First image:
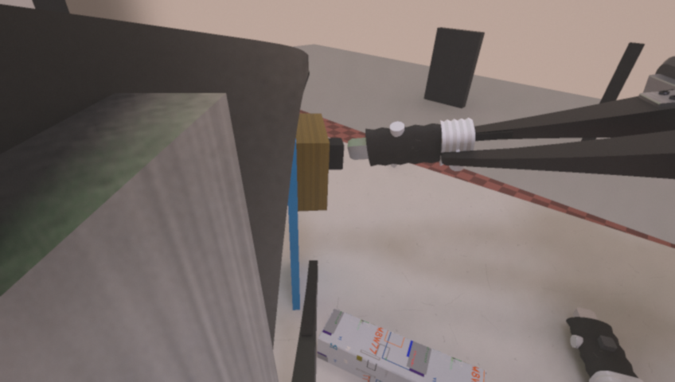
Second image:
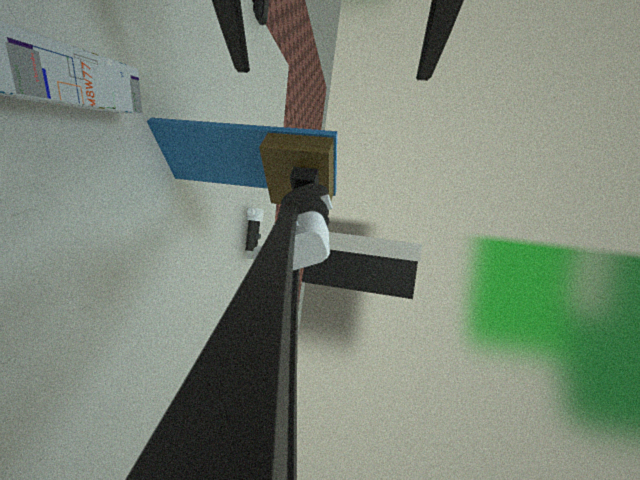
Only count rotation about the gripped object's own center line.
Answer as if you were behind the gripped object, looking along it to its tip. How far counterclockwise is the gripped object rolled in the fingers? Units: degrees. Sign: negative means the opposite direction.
19
